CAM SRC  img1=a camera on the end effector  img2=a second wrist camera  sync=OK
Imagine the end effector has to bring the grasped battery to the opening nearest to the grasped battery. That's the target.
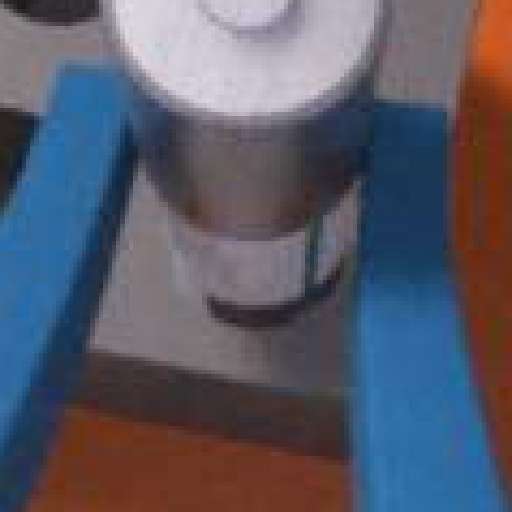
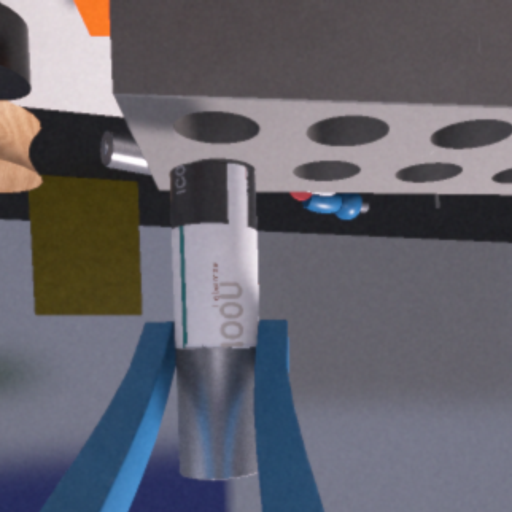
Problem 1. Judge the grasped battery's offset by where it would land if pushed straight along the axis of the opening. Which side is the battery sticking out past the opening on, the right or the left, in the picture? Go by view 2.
left
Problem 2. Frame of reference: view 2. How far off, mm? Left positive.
1 mm
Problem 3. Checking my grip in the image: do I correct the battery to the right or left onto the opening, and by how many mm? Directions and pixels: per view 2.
Right, 1 mm
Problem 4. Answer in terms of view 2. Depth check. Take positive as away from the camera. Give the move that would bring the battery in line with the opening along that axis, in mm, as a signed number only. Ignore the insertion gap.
+3
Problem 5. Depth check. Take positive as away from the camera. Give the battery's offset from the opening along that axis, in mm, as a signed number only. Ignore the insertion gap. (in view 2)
-3
